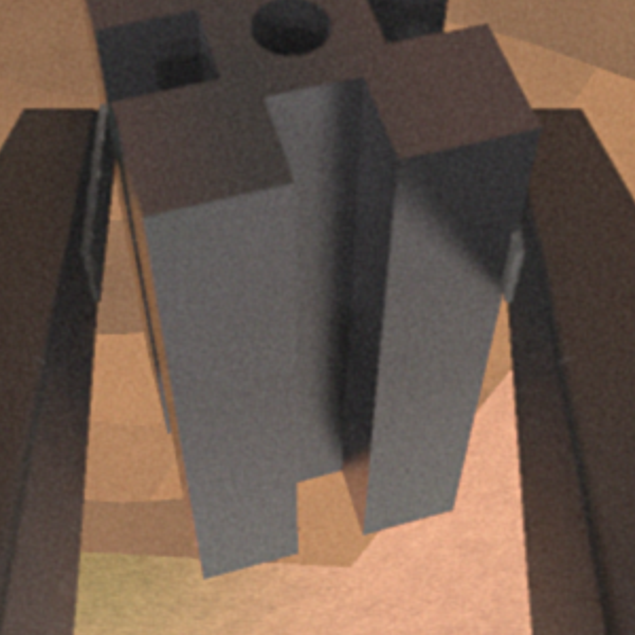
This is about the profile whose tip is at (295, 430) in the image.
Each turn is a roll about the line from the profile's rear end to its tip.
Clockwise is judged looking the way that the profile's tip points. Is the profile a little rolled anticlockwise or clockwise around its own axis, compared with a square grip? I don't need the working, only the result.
Anticlockwise
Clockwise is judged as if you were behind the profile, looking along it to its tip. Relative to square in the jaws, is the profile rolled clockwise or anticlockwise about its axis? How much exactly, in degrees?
Anticlockwise, 16 deg
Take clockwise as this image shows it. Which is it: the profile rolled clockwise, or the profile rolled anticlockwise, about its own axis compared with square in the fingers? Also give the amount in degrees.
Anticlockwise, 16 deg
